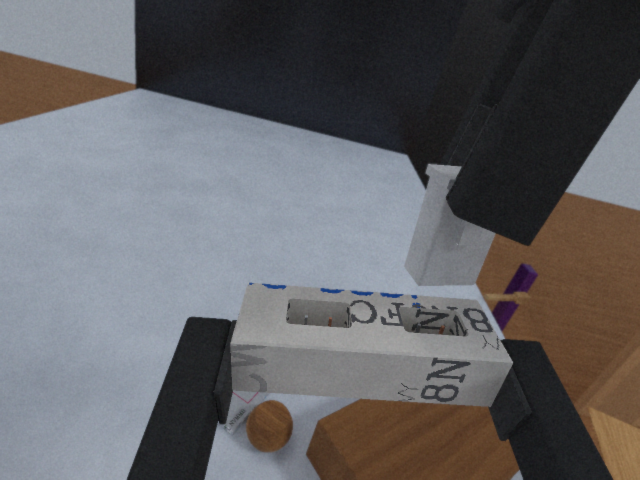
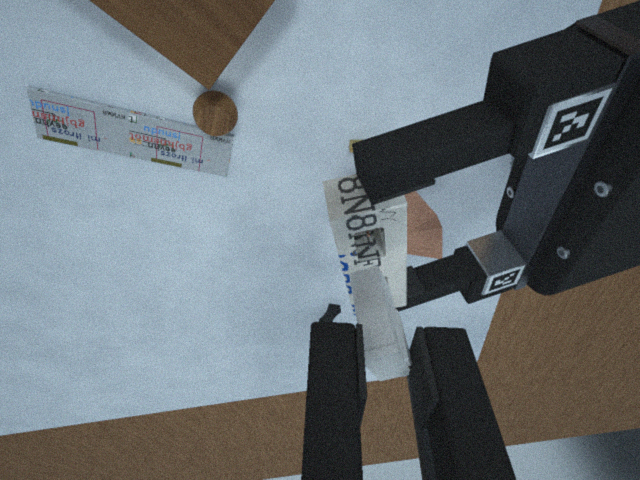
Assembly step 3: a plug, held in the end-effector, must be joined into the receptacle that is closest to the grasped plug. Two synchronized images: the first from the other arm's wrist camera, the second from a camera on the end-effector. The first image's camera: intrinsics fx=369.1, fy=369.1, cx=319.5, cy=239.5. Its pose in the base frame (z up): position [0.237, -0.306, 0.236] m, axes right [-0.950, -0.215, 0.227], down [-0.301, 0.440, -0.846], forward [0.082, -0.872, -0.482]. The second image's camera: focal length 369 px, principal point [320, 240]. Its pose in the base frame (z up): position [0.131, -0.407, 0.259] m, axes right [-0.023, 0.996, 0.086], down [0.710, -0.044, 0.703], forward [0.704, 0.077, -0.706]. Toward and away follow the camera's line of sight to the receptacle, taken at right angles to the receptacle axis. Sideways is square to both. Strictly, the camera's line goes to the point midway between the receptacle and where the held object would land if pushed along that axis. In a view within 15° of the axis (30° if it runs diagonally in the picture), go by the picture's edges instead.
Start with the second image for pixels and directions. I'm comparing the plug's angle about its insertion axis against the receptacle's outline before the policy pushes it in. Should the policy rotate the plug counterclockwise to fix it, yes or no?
No.
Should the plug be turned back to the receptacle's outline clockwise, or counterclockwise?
clockwise
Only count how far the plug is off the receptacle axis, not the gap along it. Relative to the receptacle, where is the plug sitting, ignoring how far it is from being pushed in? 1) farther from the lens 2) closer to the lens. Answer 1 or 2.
1
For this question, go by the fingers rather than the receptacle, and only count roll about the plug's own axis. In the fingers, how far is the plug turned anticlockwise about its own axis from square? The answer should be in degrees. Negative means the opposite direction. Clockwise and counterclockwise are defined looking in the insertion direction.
25
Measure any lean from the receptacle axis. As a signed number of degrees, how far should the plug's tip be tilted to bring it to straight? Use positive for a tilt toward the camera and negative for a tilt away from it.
+3°
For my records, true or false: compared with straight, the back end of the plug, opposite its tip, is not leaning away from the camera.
True
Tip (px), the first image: [438, 275]
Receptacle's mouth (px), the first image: [432, 321]
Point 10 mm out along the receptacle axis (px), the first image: [443, 289]
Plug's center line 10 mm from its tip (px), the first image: [451, 239]
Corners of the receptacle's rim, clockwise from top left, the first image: [398, 306], [457, 310], [470, 336], [405, 332]
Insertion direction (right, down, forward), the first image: [-0.09, 0.86, 0.50]
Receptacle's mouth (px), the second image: [370, 245]
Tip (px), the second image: [370, 281]
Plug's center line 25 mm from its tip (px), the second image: [388, 366]
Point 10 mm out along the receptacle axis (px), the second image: [377, 272]
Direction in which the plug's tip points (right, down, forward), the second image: [-0.08, -0.77, 0.64]
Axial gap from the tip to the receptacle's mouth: 12 mm
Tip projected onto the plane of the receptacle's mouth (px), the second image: [362, 248]
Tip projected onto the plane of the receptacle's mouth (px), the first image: [426, 313]
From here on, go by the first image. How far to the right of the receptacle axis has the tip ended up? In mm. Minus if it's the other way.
-2
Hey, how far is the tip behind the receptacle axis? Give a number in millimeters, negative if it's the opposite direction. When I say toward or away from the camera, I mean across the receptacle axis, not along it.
2
